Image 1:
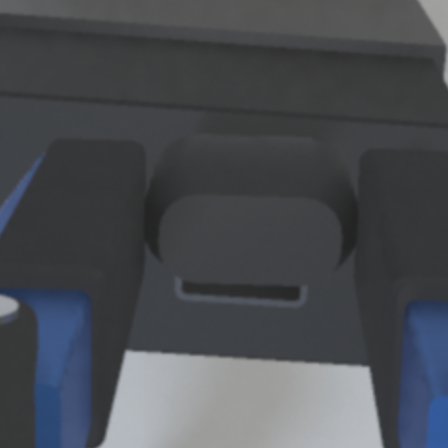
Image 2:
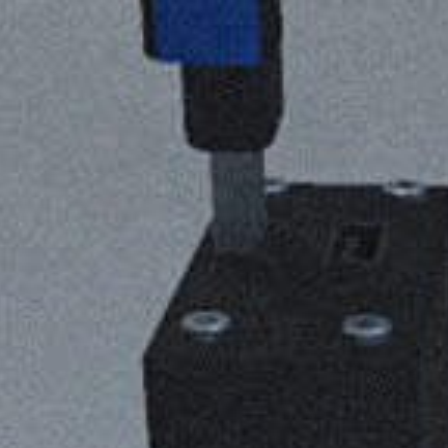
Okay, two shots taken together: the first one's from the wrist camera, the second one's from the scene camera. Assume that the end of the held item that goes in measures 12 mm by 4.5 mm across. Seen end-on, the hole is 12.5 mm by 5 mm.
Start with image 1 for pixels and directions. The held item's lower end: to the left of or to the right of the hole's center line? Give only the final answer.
Right

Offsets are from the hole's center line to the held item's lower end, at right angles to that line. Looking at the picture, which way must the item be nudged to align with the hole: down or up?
Down

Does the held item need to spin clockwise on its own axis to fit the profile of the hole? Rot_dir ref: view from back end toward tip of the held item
Yes

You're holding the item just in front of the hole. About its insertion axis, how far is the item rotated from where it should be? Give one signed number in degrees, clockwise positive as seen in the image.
-2°
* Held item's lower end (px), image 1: [252, 156]
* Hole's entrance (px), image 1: [242, 274]
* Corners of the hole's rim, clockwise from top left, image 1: [183, 247], [303, 255], [299, 301], [180, 293]
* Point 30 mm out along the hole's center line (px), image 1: [237, 374]
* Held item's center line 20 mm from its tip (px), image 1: [251, 205]
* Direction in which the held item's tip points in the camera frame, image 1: [-0.02, -0.28, 0.96]
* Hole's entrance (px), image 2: [357, 243]
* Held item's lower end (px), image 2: [241, 238]
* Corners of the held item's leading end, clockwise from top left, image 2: [227, 221], [267, 221], [256, 256], [214, 256]
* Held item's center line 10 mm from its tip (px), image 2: [236, 148]
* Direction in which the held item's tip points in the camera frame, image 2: [-0.01, 0.86, 0.51]
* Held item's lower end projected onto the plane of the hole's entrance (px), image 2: [241, 239]
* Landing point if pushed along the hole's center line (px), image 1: [252, 156]
